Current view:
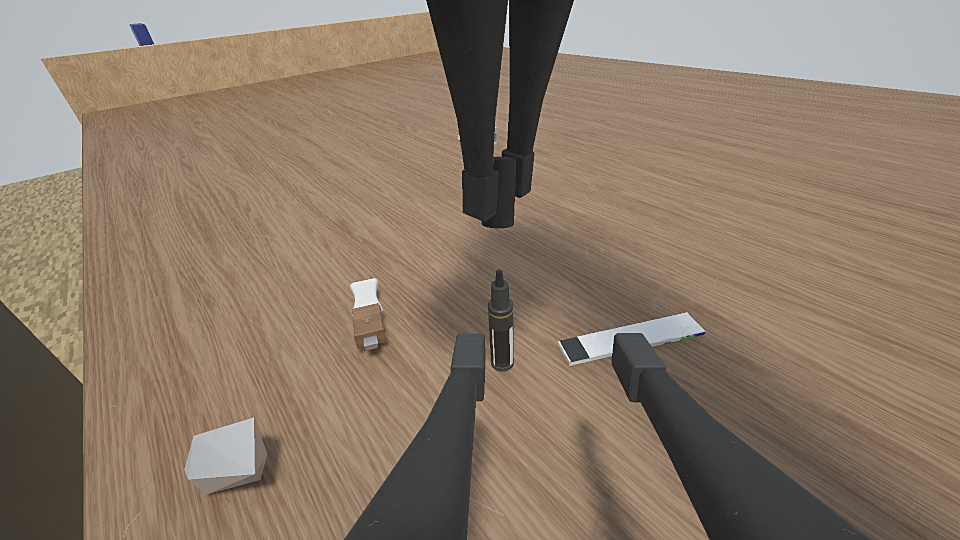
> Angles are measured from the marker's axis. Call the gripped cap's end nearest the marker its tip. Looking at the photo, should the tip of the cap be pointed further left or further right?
It should be pointed further right.

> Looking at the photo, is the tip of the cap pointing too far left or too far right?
It's pointing too far left.

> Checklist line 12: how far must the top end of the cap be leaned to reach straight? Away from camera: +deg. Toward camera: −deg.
-16°

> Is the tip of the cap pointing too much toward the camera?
Yes
